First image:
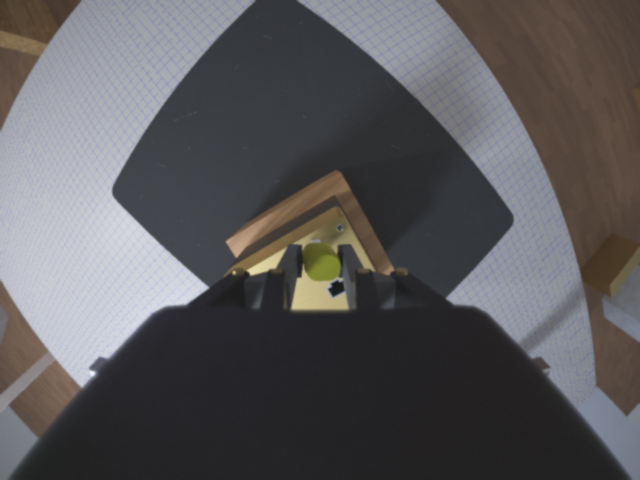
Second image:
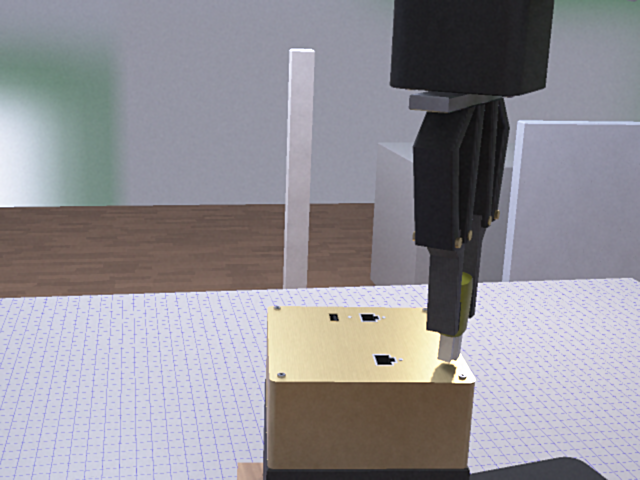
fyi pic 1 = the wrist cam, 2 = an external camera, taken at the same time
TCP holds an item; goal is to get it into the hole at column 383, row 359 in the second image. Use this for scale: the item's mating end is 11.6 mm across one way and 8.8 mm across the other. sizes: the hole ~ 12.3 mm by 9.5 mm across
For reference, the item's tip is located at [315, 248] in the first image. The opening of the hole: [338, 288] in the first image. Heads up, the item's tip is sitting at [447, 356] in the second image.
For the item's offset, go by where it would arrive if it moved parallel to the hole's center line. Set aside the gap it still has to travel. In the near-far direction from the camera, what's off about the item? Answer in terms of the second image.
It's too far from the camera.
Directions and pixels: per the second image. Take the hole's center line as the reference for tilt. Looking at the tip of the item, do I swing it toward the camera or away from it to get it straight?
Toward
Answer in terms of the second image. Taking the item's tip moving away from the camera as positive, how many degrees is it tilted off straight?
7°
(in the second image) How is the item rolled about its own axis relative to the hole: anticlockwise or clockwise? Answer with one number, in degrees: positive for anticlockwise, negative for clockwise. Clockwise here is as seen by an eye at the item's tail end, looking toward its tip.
-30
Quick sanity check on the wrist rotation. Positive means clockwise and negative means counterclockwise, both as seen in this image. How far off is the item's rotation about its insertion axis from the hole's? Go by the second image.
30°
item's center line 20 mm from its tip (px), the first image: [318, 256]
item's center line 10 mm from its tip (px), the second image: [449, 338]
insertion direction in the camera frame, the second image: [-0.04, 0.97, 0.26]
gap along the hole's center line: 2.6 mm
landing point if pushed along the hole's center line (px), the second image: [446, 361]
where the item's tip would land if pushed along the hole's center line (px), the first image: [315, 247]
